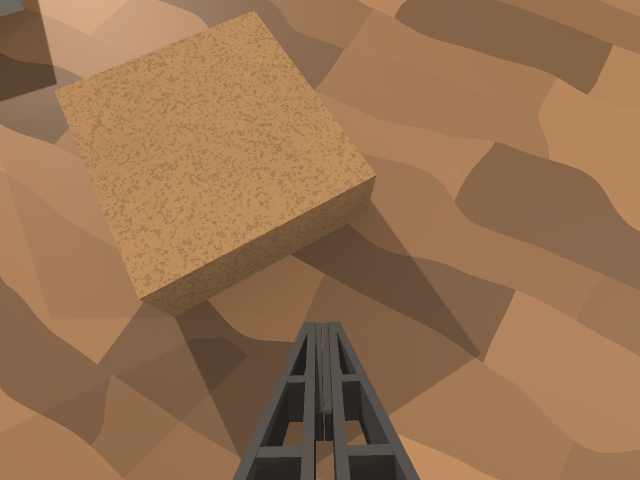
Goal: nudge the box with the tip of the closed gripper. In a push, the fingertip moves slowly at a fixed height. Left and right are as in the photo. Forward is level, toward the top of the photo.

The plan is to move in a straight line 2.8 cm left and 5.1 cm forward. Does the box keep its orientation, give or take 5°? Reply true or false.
true
